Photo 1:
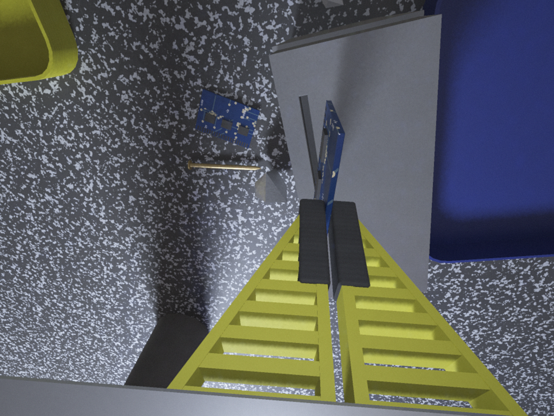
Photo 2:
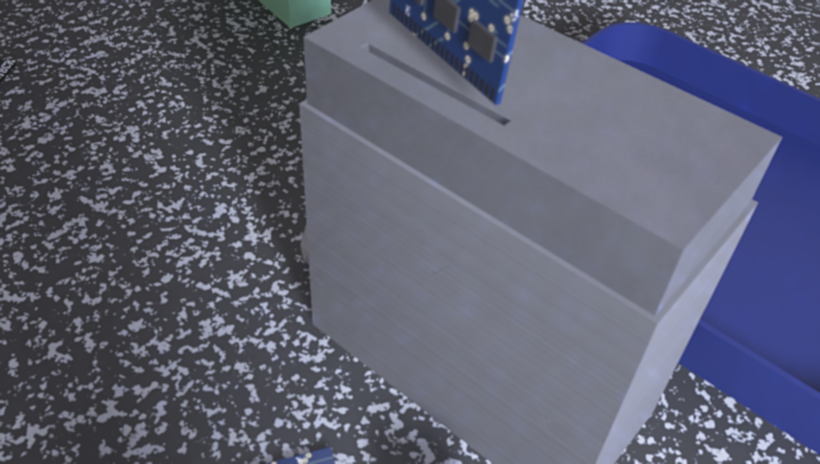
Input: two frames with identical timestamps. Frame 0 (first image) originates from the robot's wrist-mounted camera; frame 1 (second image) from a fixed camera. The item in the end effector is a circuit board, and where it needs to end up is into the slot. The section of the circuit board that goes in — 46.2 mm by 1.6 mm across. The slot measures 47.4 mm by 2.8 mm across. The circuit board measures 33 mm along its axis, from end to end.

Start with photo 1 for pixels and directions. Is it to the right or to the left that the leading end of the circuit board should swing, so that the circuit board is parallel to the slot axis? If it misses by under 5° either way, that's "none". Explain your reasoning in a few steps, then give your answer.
Leading end at (319, 166)
30 mm back along its center line: (326, 211)
If it were straight, that would be at (320, 210)
The difference has a component of 6.0 px to the right
At about 3.66 px/mm, that's 6.0 / 3.66 = 1.6 mm
Its tail end leans asin(1.6 / 30) = 3° that way, so its leading end points to the left
Final answer: none
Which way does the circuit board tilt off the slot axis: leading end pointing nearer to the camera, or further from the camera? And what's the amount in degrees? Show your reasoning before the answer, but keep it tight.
If it were straight, the circuit board would be seen about 23° from end-on
It's seen about 25° from end-on
Its tail end leans 25 - 23 = 2° further from the camera, so its leading end points nearer to the camera
Final answer: nearer, 2°
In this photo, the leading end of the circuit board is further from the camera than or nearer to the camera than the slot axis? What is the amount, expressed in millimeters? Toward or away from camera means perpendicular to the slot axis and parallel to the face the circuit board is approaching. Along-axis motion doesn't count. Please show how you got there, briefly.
Photo 1: leading end at (319, 166), slot at (313, 159)
Photo 2: leading end at (441, 56), slot at (432, 81)
Let g be the gap along the axis, d the offset away from photo 1's camera, and s the offset to the right in photo 1
s ≈ 2.3 mm
In photo 1 it looks 2.4 mm out along the axis: 0.38 g + 0.93 d - 0.02 s = 2.4
In photo 2 it looks 6.5 mm out along the axis: 0.82 g - 0.41 d + 0.4 s = 6.5
Solving: g = 6.7 mm, d = -0.1 mm
Final answer: nearer, 0.1 mm
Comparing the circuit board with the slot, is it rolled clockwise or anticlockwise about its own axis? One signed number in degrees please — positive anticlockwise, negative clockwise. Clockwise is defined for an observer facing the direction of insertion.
-15
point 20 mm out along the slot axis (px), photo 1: (313, 183)
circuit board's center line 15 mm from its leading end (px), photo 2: (449, 2)
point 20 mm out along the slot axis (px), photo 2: (438, 12)
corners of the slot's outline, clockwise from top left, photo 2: (361, 47), (368, 43), (511, 119), (504, 124)
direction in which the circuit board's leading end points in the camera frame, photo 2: [-0.10, 0.71, 0.70]
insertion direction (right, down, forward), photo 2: [-0.05, 0.69, 0.72]
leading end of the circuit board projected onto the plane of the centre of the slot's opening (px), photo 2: (439, 78)
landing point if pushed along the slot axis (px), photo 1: (319, 159)
